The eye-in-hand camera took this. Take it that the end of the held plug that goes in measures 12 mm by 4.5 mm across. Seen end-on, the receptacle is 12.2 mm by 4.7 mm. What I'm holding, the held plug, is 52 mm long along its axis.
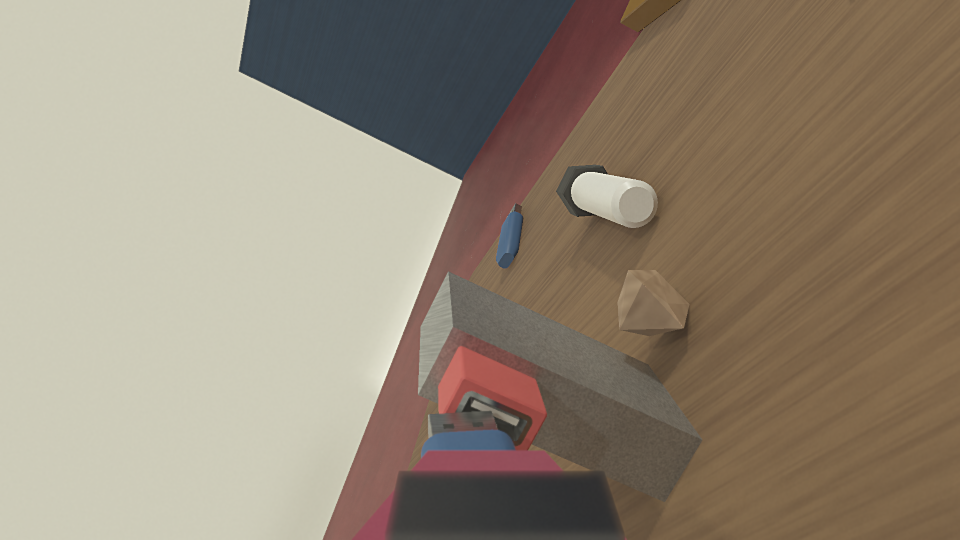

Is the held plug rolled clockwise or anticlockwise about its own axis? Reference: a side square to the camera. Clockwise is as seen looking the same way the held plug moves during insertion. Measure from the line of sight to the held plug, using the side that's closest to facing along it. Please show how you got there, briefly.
Across its tip, its midline runs from x=428, y=424 to x=491, y=421
Square to the camera, that would run from x=428, y=430 to x=491, y=414
So it's rolled about 12° clockwise
=> Clockwise
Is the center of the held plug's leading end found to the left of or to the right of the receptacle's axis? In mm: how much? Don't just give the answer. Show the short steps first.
Tip at x=460, y=422, receptacle at x=493, y=418
Gap along the axis ≈ 0.6 mm
Pushed straight in, it lands at x=459, y=421
Its miss has a component of 33.6 px to the left
Scale that way ≈ 5.32 px/mm
Offset = 33.6 / 5.32 = 6.3 mm
=> 6.3 mm left
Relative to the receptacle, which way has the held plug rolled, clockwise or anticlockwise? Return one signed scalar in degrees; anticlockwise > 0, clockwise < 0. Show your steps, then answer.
Across its tip, its midline runs from x=428, y=424 to x=491, y=421
Matched to the receptacle, that would run from x=431, y=411 to x=488, y=434
So it's rolled about 27° anticlockwise
=> 27
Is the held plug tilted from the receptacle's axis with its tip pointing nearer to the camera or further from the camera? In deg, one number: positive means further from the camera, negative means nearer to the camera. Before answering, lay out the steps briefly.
If it were straight, the held plug would be seen about 26° from end-on
It's seen about 27° from end-on
Its tail end leans 27 - 26 = 1° further from the camera, so its tip points nearer to the camera
=> -1
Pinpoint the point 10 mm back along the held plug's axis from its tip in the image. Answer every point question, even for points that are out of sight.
x=466, y=448
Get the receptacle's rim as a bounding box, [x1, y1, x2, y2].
[458, 395, 527, 441]
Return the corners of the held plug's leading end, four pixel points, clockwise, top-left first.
x=427, y=413, x=491, y=410, x=491, y=431, x=428, y=435
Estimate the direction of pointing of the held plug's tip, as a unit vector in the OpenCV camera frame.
[-0.13, -0.26, 0.96]
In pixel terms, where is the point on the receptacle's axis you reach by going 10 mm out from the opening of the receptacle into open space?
x=497, y=443
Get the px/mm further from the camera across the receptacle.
4.9
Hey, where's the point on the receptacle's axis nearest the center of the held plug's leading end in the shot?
x=493, y=420
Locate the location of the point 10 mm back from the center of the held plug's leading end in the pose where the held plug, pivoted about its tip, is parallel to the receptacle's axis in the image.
x=462, y=448
